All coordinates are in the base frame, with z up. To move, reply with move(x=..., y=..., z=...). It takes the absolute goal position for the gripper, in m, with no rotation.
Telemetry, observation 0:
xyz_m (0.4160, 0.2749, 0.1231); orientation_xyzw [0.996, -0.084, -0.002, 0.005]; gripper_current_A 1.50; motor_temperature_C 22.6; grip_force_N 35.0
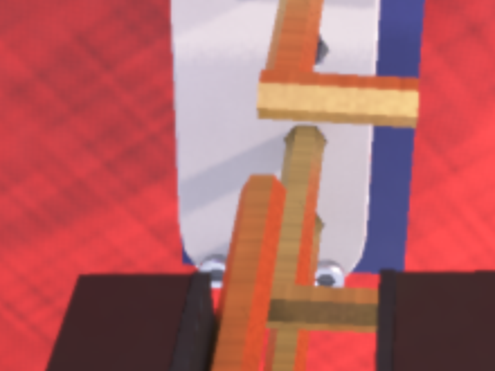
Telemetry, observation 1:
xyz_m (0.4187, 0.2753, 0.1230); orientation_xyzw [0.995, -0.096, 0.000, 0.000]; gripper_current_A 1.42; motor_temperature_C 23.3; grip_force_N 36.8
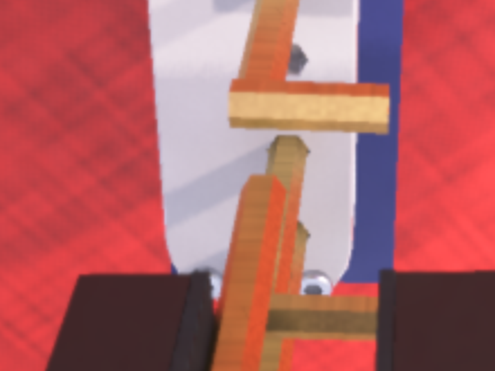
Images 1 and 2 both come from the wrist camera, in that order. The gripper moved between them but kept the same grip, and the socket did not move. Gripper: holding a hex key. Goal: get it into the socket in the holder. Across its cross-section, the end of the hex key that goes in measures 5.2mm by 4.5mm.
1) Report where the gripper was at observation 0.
(0.4160, 0.2749, 0.1231)
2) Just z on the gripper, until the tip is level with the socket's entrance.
move(x=0.4187, y=0.2753, z=0.0944)
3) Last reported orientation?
[0.995, -0.096, 0.000, 0.000]
